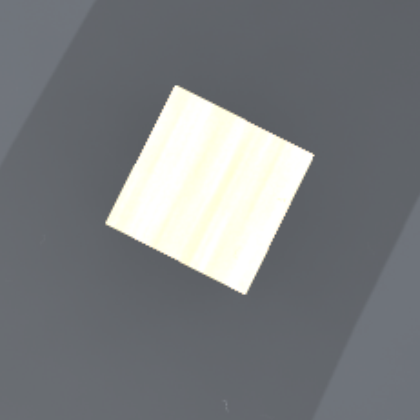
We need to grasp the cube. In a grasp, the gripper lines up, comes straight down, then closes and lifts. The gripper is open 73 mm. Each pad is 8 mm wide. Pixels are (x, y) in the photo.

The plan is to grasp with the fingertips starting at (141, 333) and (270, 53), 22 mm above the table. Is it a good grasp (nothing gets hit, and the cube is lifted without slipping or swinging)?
Yes
